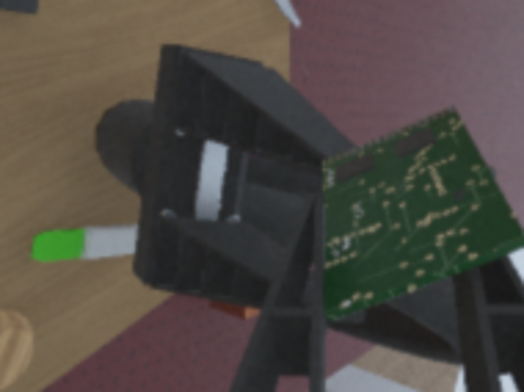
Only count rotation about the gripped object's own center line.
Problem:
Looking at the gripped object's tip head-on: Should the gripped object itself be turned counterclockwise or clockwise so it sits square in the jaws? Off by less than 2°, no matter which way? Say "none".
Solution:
counterclockwise
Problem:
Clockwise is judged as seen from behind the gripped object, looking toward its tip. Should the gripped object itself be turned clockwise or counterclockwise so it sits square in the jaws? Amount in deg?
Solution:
22° clockwise
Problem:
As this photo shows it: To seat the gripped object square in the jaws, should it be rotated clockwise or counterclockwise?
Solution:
clockwise
